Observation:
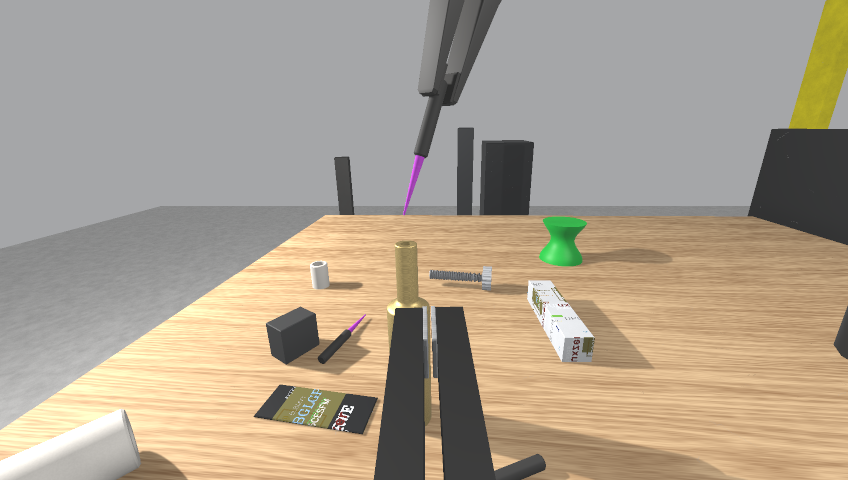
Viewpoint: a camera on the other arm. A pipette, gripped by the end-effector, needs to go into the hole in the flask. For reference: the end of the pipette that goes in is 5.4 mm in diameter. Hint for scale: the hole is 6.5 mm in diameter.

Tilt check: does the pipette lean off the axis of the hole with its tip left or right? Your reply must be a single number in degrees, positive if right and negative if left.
-18
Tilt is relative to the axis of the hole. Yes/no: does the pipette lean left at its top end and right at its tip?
no
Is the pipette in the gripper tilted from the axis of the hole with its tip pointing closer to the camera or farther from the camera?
Closer
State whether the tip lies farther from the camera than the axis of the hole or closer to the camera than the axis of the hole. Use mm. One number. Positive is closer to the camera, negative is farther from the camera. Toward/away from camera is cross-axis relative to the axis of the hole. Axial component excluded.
-4
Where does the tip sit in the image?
(403, 215)
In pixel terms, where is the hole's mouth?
(405, 243)
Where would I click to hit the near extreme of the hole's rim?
(405, 245)
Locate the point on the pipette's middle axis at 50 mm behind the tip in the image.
(427, 130)
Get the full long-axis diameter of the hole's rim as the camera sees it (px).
11 px
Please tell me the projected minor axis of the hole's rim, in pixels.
4 px
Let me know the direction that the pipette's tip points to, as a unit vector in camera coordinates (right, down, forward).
[-0.27, 0.96, 0.08]
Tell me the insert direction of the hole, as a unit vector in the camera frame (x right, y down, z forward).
[0.02, 0.95, 0.30]
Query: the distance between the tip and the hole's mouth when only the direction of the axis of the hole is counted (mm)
16 mm
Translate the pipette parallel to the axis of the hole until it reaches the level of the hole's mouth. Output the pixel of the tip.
(404, 241)
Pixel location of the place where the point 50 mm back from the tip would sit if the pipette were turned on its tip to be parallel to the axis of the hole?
(400, 124)
